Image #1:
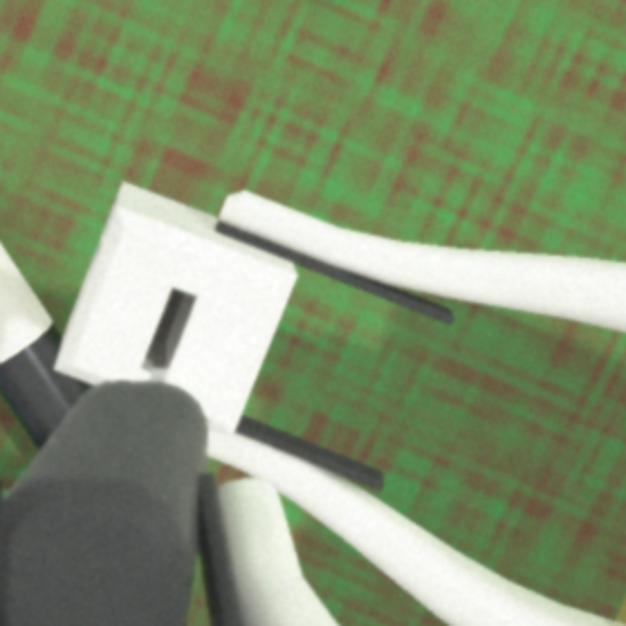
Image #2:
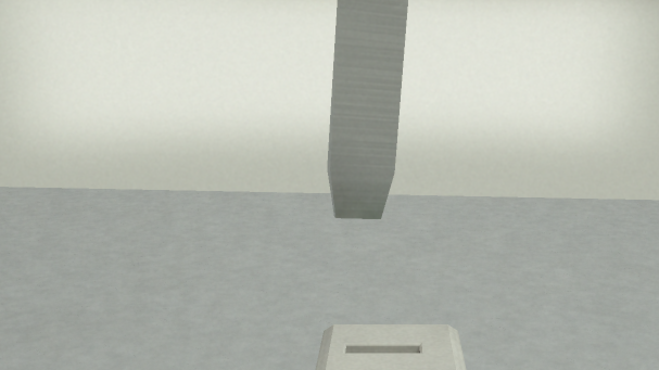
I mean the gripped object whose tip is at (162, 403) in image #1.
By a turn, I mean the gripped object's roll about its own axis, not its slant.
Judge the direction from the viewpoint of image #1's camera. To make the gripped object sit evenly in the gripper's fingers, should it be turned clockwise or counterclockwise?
Counterclockwise
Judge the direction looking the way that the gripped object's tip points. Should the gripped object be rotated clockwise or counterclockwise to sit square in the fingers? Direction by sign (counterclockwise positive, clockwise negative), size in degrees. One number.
4
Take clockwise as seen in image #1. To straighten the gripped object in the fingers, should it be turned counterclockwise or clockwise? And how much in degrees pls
Counterclockwise, 4°
